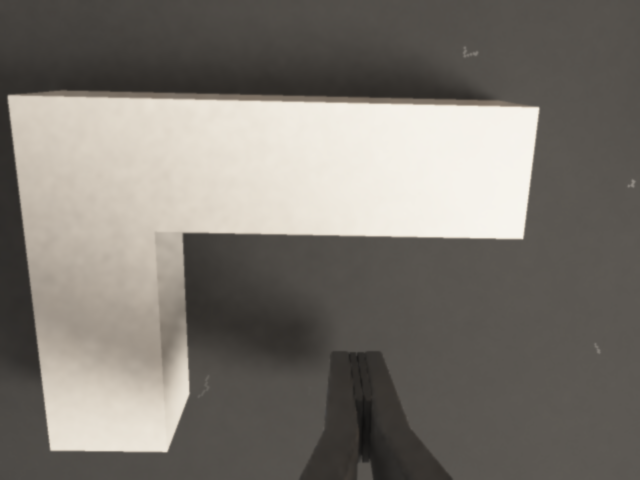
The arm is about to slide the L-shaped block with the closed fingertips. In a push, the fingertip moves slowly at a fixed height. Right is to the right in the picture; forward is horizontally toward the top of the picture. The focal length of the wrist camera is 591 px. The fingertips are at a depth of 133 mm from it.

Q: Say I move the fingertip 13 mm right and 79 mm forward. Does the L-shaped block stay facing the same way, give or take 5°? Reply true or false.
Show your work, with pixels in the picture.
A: The push goes from (355, 380) to (433, 4).
In the picture, it goes mostly up.
The center of mass is at (221, 218).
The push's line passes right of the center of mass.
Pushing up, right of the center of mass, turns it counterclockwise.
Answer: false

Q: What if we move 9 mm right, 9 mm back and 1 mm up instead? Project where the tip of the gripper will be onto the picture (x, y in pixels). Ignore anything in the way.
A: (396, 417)
